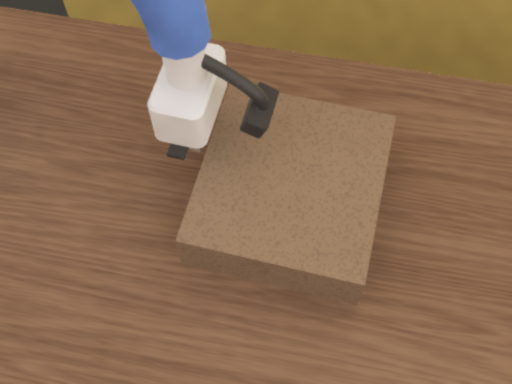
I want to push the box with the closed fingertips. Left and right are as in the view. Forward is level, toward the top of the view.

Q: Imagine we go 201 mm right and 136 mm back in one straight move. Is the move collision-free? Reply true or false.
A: false
